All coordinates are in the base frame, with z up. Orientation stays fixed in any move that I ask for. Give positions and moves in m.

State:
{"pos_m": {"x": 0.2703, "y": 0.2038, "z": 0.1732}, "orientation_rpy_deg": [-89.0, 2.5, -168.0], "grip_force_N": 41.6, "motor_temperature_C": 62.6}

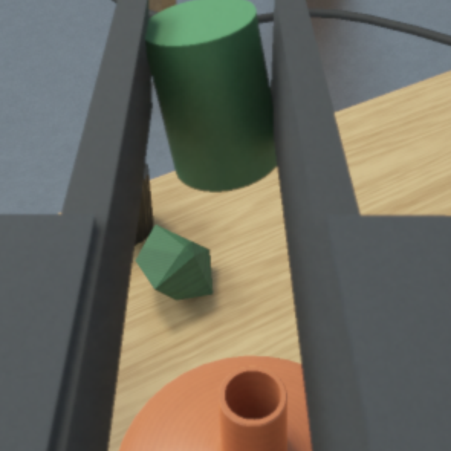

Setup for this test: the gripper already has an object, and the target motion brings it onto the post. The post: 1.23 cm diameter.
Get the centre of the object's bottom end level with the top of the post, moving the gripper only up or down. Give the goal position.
{"x": 0.2703, "y": 0.2038, "z": 0.1273}
